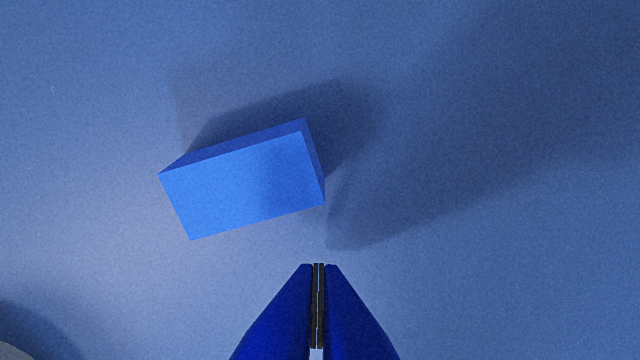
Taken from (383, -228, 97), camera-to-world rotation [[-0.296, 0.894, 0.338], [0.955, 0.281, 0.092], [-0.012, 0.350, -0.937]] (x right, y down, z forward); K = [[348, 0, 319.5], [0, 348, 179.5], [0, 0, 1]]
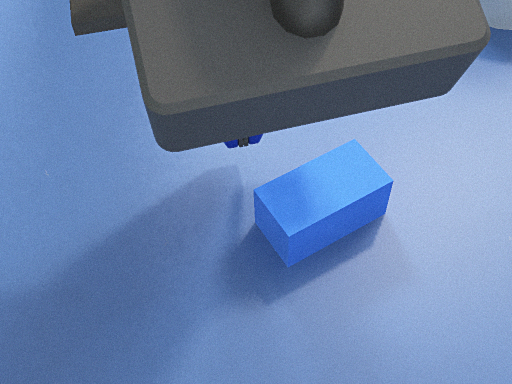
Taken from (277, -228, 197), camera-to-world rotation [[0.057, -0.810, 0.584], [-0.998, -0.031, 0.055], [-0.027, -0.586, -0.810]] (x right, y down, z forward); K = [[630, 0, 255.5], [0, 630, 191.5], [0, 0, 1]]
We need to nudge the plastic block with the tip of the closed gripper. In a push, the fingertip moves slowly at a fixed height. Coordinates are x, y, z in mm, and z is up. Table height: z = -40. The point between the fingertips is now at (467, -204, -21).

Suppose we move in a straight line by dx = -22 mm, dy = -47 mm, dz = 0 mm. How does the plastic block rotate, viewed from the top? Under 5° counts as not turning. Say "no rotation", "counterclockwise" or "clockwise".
clockwise

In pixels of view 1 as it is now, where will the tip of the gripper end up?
(216, 200)

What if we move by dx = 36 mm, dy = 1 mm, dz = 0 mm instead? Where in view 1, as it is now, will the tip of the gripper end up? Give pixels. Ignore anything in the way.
(296, 344)
